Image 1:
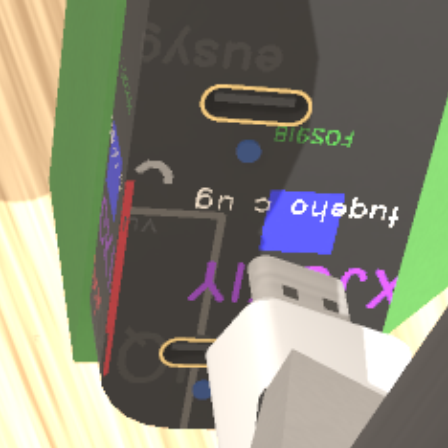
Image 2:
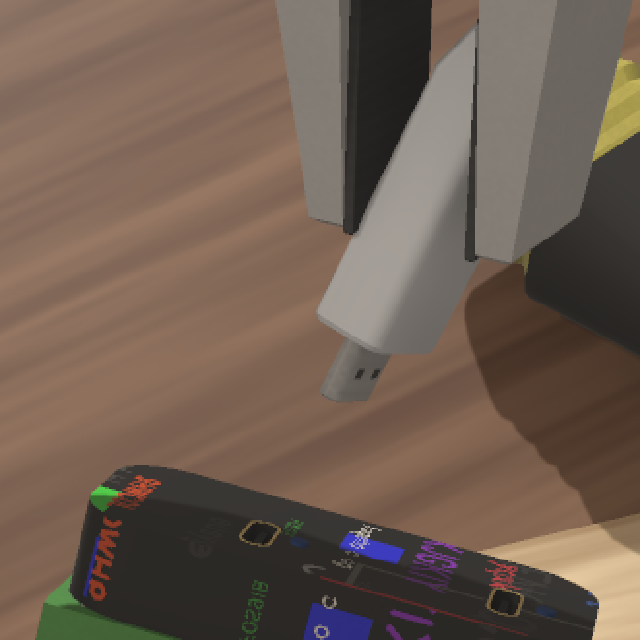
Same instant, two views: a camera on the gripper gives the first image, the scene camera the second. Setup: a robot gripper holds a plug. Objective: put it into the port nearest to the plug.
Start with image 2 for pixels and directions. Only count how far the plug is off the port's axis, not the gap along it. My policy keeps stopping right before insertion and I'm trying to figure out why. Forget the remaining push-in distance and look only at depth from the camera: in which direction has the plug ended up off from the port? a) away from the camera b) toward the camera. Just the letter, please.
a

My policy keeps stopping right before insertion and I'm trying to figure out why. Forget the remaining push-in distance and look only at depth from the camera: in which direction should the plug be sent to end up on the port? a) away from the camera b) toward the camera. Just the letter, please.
b

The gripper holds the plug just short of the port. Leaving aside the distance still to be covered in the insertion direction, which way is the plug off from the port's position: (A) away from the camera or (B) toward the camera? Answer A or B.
A

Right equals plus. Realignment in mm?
-5 mm

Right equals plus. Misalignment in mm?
5 mm

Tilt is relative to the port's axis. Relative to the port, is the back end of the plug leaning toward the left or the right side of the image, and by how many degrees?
Toward the right side, 11.9 degrees
